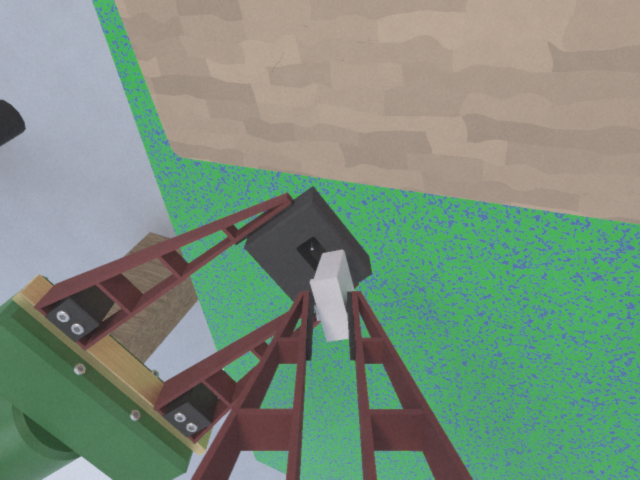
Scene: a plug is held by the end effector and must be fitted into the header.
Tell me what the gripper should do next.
Tilt the plug's tail end 7° to the right and 5° further from the camera, pivoting on its leading end. Turn it 22° anticlockwise, as seen from its tail end. Move the plug 6.8 mm to the left. Then push it straight in.

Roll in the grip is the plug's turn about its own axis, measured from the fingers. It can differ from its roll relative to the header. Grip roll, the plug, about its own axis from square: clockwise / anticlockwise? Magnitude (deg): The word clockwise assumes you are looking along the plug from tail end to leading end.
14° anticlockwise

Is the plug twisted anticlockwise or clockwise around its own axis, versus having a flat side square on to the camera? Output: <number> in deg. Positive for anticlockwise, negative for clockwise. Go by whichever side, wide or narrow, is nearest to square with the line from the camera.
25
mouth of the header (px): (321, 261)
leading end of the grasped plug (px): (339, 276)
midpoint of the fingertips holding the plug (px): (330, 297)
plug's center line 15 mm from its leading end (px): (335, 295)
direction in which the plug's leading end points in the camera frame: [0.13, -0.36, 0.92]
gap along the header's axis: 11.0 mm
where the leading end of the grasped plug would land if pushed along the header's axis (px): (338, 262)
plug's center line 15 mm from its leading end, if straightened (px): (340, 298)
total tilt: 9°
